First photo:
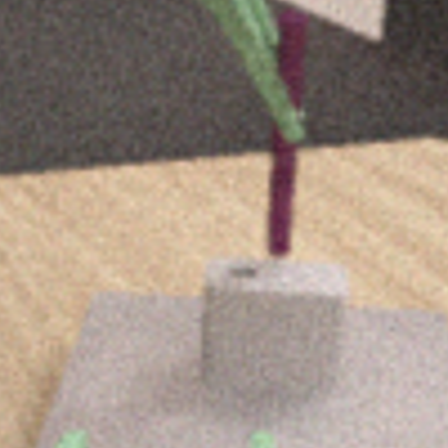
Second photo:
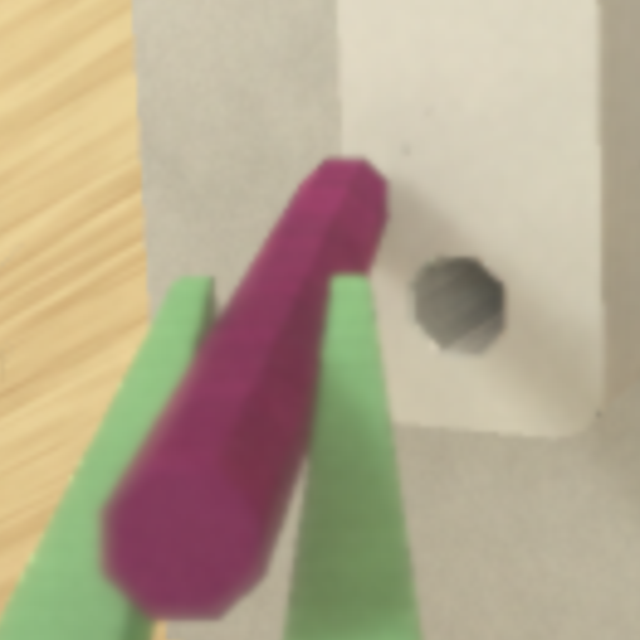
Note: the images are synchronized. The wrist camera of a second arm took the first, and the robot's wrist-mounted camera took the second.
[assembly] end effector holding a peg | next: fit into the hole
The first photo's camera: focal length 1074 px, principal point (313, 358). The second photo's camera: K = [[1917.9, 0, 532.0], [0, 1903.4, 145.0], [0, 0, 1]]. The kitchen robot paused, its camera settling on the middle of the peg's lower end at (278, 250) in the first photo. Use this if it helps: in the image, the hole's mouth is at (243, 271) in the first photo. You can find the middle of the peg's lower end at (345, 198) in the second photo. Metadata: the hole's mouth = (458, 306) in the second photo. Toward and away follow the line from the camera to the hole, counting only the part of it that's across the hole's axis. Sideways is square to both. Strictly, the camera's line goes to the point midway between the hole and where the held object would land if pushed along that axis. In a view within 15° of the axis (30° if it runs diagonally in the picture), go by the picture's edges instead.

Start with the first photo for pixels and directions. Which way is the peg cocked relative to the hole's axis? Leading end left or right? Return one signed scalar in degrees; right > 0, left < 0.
0.5

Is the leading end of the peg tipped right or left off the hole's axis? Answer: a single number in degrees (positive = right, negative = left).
0.5

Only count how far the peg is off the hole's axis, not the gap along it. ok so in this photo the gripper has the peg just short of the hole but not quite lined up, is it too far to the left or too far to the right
too far to the right

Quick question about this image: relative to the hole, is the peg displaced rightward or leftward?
It's displaced rightward.

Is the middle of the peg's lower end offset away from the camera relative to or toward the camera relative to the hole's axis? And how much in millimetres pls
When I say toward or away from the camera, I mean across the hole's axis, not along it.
Away, 8 mm

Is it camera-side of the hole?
No.

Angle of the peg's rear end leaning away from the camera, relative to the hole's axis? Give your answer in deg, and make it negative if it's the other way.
-19.9

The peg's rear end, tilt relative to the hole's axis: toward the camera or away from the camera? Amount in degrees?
Toward, 19.9 degrees
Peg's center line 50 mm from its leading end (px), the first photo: (287, 105)
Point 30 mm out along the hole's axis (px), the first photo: (248, 170)
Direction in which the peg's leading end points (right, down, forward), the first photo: [-0.07, 0.67, 0.74]
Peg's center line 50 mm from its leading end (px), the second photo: (261, 377)
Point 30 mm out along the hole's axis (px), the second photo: (294, 410)
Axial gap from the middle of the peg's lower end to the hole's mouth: 4 mm
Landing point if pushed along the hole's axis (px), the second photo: (366, 189)
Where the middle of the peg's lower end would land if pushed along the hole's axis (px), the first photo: (277, 262)
